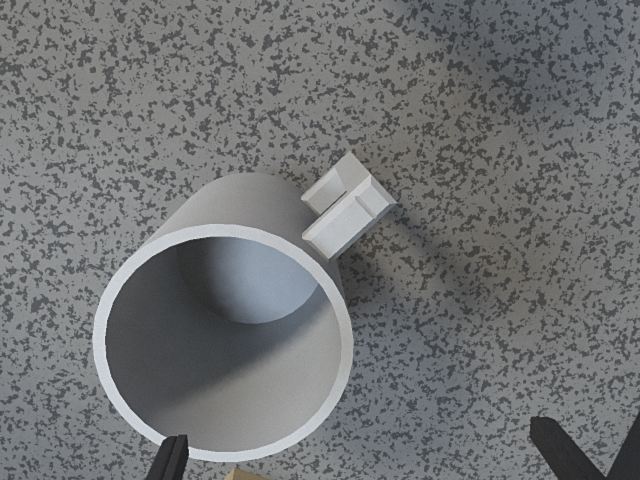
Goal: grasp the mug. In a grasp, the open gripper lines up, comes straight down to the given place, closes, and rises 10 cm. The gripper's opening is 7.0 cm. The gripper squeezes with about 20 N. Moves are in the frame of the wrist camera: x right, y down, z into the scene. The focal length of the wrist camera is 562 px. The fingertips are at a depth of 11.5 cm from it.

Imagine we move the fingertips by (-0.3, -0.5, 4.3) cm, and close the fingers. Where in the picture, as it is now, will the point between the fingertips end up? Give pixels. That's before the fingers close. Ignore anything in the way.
(337, 363)

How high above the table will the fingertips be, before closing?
11.0 cm

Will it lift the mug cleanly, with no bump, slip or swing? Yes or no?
No

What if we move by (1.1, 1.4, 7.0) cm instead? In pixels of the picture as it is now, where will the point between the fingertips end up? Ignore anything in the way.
(378, 403)

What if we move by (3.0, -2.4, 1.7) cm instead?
(484, 307)

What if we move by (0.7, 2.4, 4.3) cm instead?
(374, 466)

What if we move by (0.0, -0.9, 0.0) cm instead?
(360, 389)
